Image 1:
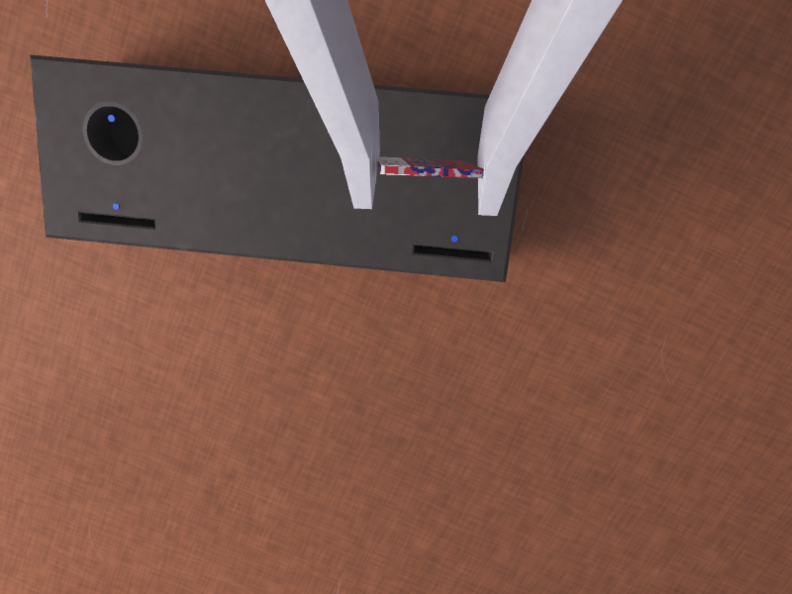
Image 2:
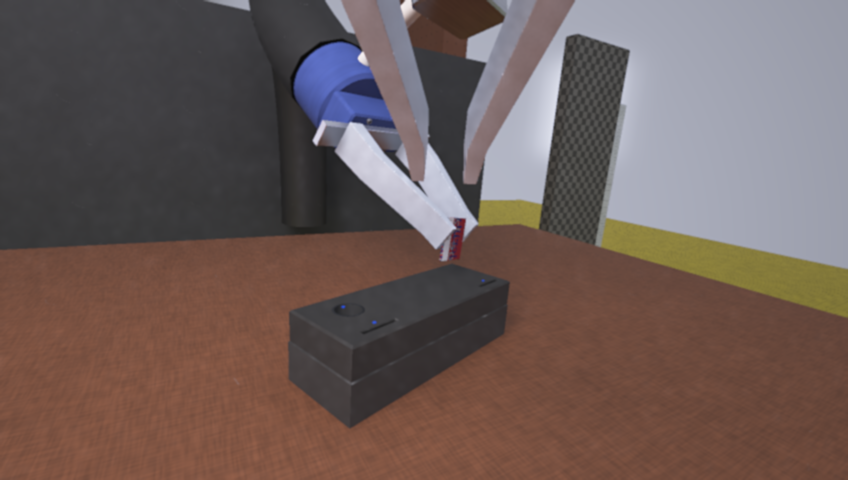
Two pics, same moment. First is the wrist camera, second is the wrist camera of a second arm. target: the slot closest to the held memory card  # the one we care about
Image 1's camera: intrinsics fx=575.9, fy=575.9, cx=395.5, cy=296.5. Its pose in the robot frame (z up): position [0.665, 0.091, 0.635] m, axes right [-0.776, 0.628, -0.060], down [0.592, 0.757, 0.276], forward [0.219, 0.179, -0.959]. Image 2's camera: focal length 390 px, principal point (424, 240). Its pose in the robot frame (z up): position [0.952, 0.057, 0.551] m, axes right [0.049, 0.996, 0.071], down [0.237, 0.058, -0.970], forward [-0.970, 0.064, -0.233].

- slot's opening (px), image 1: (452, 252)
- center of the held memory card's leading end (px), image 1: (419, 162)
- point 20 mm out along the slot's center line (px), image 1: (455, 267)
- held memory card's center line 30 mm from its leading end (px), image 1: (431, 171)
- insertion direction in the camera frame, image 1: [0.06, -0.28, 0.96]
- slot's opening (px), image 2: (488, 282)
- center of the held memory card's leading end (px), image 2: (449, 259)
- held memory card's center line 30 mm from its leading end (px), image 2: (456, 220)
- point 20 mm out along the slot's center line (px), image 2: (491, 256)
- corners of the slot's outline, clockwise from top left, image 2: (477, 285), (495, 278), (498, 279), (480, 286)
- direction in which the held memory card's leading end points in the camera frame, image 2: [-0.15, 0.98, 0.15]
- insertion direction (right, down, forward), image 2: [-0.07, 0.97, 0.23]
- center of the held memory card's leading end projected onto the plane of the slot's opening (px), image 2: (448, 276)
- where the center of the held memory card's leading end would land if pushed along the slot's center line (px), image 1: (420, 160)
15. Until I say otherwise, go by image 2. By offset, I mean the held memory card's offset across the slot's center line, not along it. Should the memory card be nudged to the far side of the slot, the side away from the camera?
No
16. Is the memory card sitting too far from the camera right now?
Yes
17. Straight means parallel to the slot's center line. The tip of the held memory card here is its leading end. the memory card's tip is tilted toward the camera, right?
yes
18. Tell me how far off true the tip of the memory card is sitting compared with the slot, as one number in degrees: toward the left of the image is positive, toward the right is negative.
4°
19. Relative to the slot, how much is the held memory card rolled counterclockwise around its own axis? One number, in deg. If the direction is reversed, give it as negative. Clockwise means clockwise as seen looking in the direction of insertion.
2
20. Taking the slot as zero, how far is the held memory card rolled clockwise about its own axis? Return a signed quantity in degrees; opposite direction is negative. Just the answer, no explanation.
-2
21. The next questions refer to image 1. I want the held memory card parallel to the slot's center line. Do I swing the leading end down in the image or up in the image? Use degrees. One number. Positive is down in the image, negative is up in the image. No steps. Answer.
1
